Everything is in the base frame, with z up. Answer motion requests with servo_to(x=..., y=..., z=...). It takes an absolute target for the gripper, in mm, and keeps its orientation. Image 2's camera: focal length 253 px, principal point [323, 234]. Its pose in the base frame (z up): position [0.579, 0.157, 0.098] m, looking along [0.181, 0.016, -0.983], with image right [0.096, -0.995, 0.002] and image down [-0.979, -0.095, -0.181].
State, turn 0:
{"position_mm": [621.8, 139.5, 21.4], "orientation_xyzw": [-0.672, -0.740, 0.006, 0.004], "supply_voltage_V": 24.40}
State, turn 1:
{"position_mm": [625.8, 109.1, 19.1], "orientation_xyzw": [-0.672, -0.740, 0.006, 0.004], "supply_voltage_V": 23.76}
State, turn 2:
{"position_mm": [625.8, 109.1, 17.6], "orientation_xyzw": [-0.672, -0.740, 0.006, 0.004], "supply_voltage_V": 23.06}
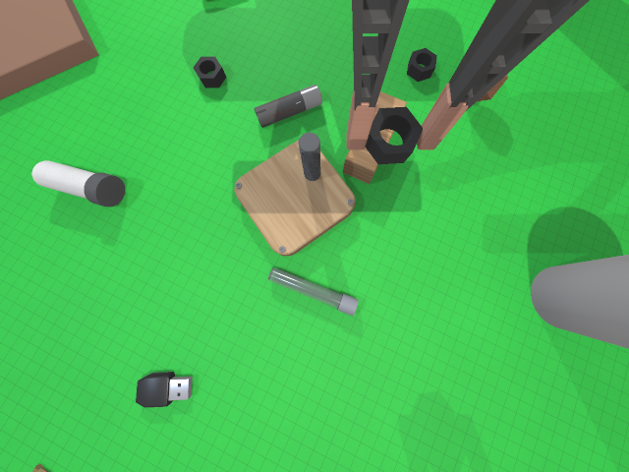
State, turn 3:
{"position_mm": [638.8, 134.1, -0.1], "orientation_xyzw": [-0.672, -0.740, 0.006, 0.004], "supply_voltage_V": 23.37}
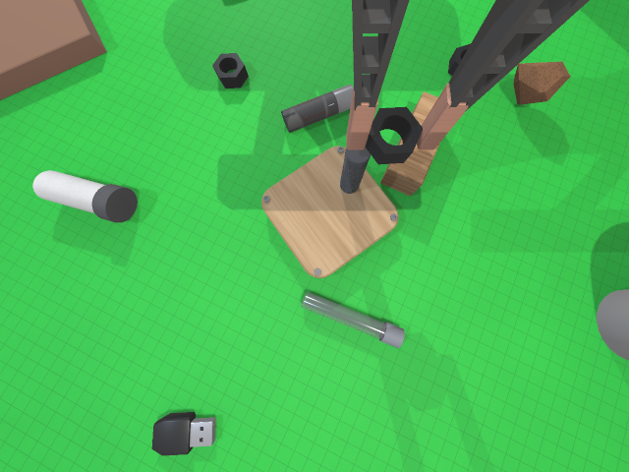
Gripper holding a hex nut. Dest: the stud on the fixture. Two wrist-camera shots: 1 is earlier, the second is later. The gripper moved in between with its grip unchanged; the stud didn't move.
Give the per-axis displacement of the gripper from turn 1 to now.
[13.0, 25.0, -19.2]
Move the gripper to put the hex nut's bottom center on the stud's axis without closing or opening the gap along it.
servo_to(x=637.1, y=146.0, z=-0.1)
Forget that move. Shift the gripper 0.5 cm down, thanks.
servo_to(x=638.8, y=134.1, z=-5.1)
